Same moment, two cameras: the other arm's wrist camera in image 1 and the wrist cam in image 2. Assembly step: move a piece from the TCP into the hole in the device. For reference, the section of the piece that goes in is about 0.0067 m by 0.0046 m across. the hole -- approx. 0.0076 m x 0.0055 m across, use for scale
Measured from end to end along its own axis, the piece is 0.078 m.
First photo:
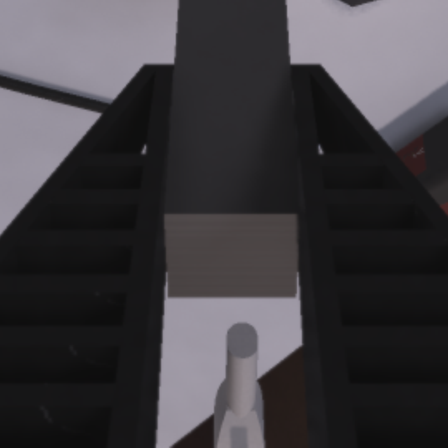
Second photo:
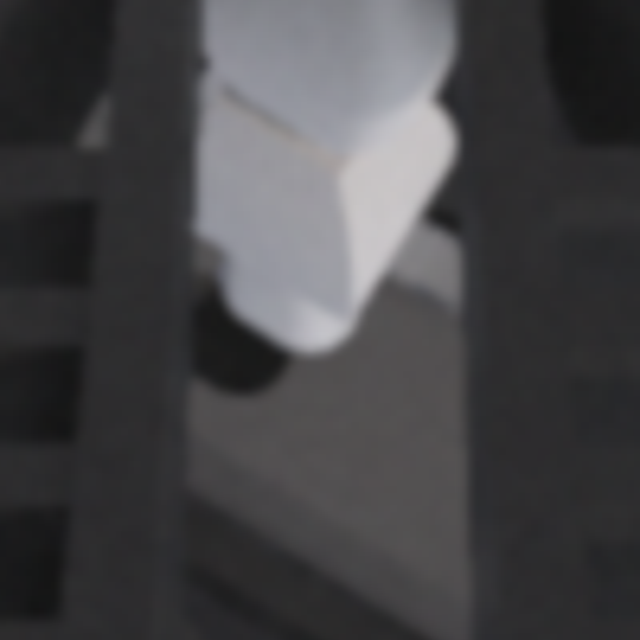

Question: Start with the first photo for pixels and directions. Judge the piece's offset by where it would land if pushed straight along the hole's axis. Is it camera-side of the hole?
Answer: Yes.
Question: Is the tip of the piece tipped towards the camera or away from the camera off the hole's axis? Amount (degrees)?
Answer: away, 1°
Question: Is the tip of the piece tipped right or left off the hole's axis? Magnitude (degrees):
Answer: right, 1°
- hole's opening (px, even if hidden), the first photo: (235, 185)
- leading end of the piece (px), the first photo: (242, 340)
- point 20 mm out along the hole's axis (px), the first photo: (235, 281)
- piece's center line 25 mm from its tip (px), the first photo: (238, 443)
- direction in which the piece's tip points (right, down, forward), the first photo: [0.02, -0.84, -0.54]
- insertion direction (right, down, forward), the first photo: [0.00, -0.83, -0.56]
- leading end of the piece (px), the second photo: (290, 290)
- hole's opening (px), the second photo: (224, 334)
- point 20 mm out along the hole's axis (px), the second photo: (215, 248)
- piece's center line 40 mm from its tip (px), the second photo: (311, 59)
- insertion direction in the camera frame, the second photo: [-0.01, 0.42, 0.91]
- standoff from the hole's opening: 27 mm
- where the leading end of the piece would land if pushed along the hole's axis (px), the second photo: (294, 401)
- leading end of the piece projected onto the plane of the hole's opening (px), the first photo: (243, 212)
